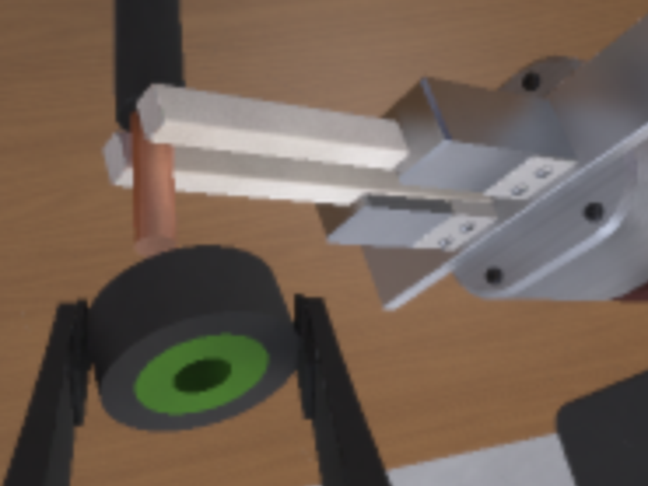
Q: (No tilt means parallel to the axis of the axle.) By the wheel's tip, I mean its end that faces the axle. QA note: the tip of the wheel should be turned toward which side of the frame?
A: Right
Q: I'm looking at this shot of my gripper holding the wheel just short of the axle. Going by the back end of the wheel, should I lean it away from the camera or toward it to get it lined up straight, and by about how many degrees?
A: Away from the camera, 9.3°
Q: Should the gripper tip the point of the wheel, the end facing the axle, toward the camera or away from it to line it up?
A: Toward the camera
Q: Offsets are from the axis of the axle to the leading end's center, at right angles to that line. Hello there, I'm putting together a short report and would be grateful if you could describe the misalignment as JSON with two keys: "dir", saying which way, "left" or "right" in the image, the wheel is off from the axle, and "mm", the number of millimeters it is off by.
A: {"dir": "right", "mm": 4.2}
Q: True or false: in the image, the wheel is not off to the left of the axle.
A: True
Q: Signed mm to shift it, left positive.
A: 4.2 mm
